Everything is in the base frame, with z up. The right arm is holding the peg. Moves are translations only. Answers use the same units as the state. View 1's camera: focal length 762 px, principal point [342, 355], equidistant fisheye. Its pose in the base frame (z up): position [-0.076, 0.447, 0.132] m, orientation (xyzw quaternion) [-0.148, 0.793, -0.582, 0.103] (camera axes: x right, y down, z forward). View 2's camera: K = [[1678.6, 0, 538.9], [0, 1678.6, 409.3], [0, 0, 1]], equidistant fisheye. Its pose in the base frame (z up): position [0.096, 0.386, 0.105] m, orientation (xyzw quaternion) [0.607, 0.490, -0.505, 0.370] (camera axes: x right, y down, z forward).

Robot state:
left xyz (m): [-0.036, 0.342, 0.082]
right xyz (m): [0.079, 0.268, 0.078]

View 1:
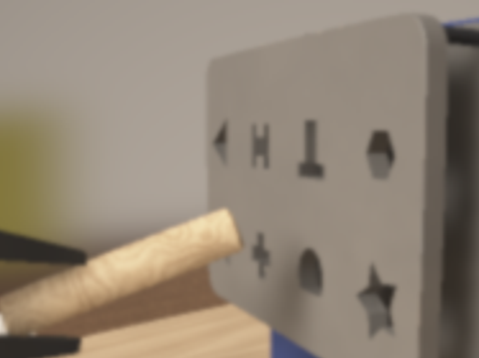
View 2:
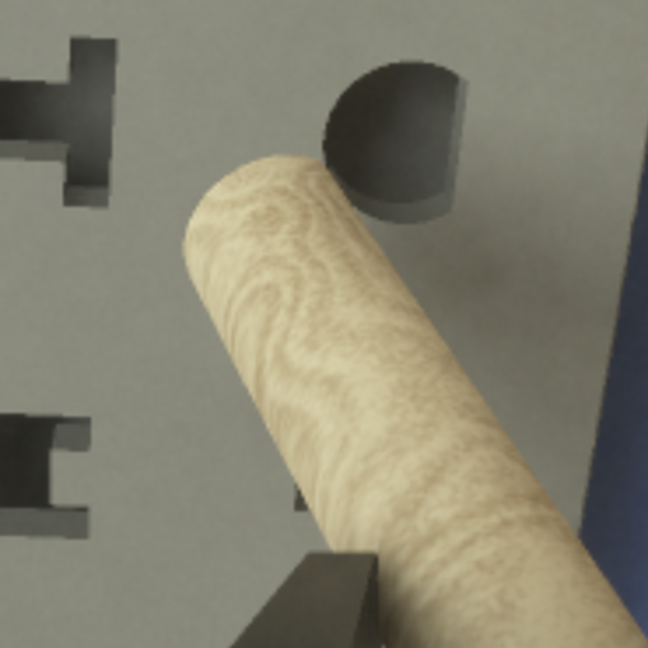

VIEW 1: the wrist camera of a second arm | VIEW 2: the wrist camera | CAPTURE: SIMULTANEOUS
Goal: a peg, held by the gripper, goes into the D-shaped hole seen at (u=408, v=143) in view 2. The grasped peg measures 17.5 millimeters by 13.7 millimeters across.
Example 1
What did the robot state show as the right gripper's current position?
[0.079, 0.268, 0.078]
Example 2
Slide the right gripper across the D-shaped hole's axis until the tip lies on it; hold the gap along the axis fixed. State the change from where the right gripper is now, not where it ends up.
[-0.001, 0.001, -0.016]
